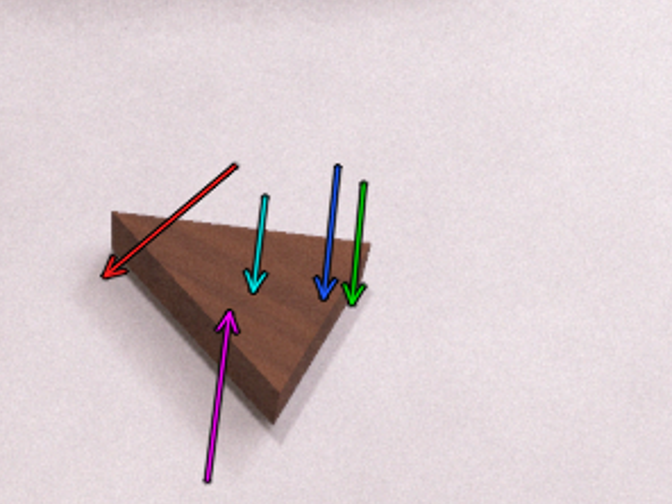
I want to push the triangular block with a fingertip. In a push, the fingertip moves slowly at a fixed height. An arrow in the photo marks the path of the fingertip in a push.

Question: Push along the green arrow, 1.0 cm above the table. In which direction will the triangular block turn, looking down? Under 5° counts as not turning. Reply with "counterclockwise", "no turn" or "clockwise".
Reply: clockwise
